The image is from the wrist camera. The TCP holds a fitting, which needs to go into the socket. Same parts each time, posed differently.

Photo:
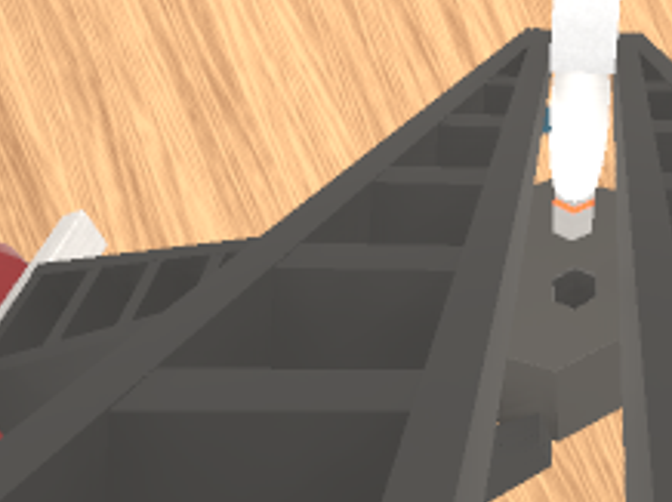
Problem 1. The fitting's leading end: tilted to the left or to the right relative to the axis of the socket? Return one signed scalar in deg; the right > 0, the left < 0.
-4
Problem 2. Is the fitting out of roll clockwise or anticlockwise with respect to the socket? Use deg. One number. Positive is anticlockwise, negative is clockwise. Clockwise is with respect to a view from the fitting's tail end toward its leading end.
-4
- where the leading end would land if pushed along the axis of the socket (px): (574, 287)

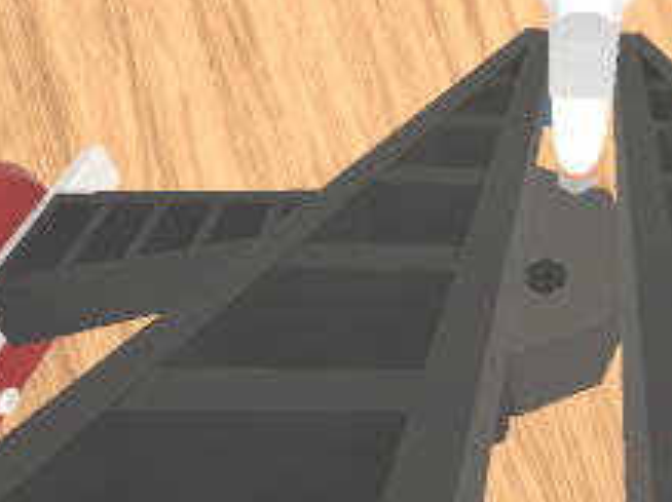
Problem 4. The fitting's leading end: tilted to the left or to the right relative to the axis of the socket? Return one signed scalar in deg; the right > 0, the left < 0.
1
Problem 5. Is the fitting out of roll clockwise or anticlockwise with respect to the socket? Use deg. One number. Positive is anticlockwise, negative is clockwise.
0
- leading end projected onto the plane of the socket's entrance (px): (571, 256)

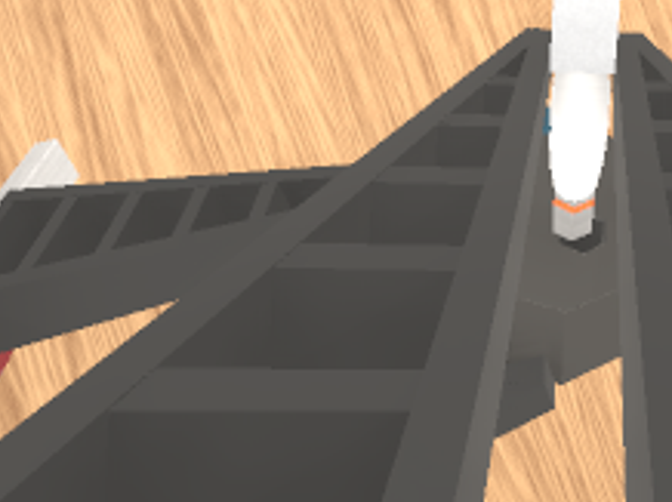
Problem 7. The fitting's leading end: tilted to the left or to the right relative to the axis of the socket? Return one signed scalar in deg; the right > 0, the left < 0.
0
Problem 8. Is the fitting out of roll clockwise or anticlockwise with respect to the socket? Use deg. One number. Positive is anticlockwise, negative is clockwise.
-5
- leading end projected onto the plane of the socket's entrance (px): (571, 235)
